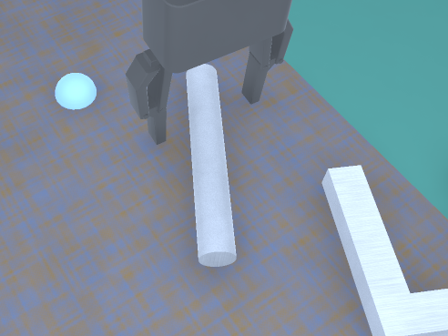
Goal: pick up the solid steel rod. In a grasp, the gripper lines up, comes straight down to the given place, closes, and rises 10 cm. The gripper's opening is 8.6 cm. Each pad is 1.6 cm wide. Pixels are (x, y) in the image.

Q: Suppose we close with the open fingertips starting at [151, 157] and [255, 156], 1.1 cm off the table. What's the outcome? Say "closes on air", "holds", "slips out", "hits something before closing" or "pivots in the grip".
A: holds
